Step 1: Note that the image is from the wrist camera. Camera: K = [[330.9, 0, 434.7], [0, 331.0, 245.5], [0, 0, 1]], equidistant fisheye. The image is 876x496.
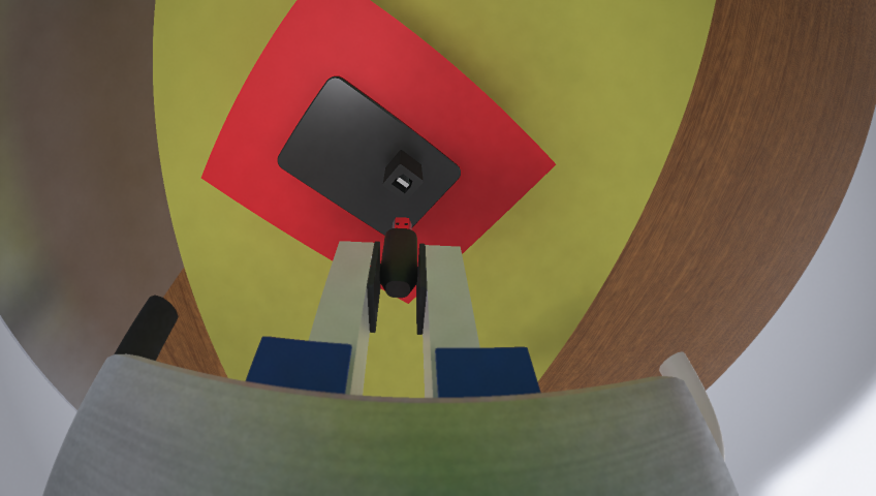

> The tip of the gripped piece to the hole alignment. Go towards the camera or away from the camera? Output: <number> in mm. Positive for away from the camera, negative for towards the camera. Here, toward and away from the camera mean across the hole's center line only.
-5

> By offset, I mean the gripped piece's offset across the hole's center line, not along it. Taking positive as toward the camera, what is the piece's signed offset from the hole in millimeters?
-5 mm

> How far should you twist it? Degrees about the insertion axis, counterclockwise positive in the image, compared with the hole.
-36

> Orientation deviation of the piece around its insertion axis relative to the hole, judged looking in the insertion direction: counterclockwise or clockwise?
counterclockwise

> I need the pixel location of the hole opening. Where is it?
[403, 183]

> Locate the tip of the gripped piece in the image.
[401, 224]

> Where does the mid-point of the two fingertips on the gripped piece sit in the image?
[399, 265]

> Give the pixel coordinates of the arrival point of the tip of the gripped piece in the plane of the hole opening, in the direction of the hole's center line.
[402, 191]

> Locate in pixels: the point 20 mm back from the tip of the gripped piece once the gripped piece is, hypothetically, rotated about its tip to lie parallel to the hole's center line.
[401, 252]
